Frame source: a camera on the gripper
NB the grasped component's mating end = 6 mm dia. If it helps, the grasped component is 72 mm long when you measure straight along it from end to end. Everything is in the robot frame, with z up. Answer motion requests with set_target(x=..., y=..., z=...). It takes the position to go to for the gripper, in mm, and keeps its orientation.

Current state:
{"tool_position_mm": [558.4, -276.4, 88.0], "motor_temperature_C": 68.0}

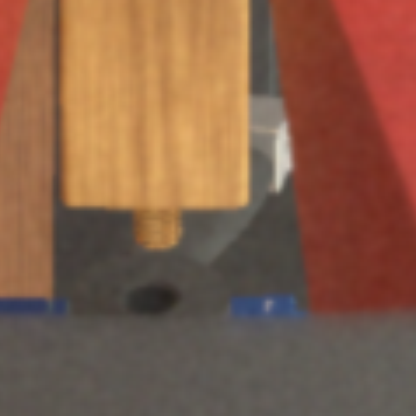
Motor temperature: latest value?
68.0 C

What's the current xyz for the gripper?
[558.4, -276.4, 88.0]

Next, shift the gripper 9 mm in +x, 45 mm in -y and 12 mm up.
set_target(x=567.4, y=-321.4, z=100.0)
